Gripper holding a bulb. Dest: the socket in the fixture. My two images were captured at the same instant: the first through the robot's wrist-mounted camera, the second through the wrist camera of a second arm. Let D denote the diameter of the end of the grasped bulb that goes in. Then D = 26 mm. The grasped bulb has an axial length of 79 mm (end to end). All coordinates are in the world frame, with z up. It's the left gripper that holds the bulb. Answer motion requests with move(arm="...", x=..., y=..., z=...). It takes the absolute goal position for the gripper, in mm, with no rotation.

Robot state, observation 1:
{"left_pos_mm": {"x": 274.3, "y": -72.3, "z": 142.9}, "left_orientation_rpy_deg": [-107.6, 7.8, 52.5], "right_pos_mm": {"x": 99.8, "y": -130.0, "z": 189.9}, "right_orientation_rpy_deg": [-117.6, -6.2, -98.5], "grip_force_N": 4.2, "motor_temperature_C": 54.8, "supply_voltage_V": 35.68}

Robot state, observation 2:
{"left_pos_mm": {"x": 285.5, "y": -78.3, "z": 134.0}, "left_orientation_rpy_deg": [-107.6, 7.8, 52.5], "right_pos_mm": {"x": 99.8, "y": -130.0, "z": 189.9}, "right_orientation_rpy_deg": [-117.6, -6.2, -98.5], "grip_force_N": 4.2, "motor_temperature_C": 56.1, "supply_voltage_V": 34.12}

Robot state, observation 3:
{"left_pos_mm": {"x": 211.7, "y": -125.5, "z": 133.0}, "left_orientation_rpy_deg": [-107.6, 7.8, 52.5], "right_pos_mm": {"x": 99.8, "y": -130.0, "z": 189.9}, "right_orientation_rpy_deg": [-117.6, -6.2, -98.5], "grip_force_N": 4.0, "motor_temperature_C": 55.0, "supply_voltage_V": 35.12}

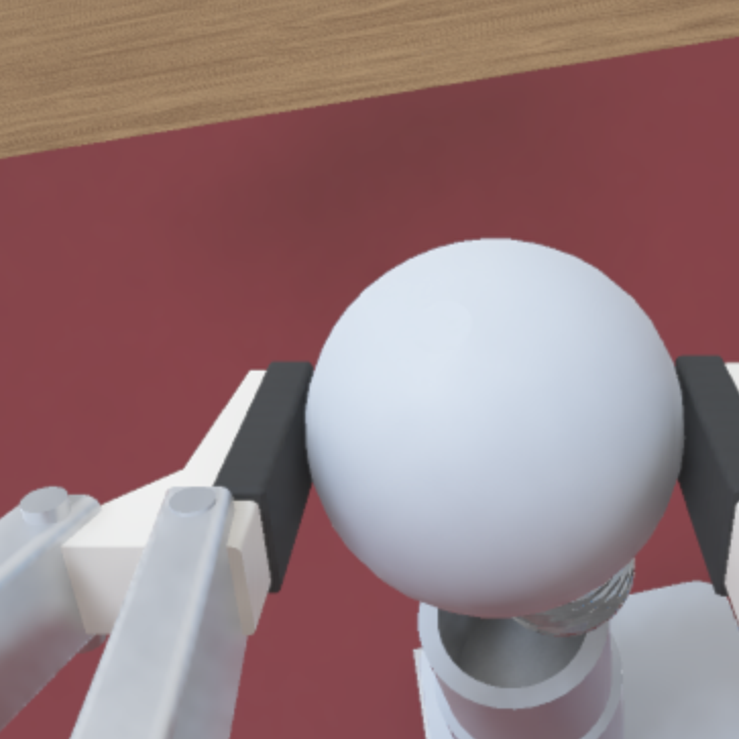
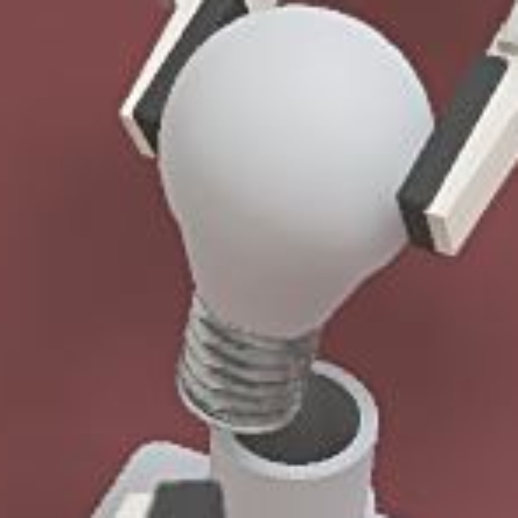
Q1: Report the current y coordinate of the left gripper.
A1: -125.5 mm
